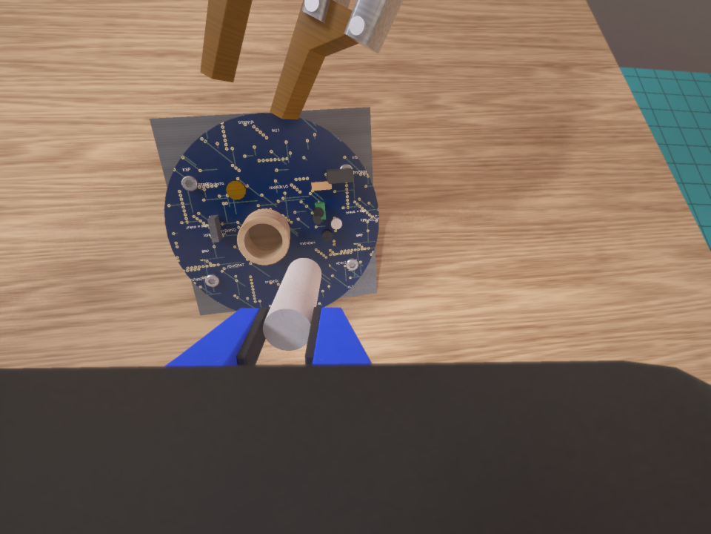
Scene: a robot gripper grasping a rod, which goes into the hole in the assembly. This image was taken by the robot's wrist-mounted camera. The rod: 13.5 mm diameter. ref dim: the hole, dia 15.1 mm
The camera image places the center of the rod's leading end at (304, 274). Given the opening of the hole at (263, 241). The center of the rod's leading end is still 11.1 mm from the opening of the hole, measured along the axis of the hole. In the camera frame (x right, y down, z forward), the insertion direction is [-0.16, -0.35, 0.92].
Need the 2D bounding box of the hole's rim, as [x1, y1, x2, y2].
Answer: [244, 223, 282, 259]

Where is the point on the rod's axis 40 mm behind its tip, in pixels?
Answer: (287, 329)

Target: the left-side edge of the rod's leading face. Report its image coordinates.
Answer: (287, 271)

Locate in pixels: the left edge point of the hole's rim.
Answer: (244, 239)

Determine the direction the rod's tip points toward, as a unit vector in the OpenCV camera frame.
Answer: [-0.02, -0.35, 0.94]

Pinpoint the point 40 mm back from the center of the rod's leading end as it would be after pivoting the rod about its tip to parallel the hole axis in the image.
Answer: (307, 328)

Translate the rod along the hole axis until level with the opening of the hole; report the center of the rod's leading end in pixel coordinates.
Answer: (303, 264)

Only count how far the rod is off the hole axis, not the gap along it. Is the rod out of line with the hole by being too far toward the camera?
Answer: No

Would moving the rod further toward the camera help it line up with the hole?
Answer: Yes

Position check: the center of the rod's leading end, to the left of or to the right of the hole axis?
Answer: Right

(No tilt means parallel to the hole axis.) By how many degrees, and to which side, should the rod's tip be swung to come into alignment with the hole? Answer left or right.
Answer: 8 degrees, left

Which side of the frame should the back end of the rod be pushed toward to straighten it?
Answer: Right
